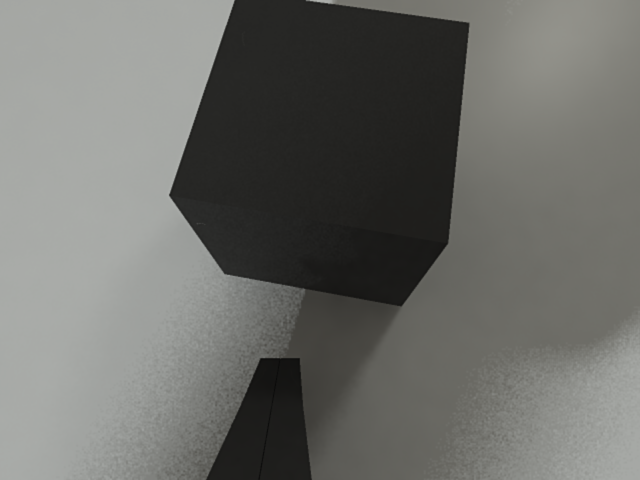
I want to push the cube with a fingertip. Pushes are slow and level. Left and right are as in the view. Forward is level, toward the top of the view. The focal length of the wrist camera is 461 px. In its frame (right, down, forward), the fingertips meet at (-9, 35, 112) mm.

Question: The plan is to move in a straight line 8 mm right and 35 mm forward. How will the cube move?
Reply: It slides along with almost no turn.

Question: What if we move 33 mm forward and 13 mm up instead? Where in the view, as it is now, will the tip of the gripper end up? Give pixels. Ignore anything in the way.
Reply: (281, 237)

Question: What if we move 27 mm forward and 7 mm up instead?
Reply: (282, 268)
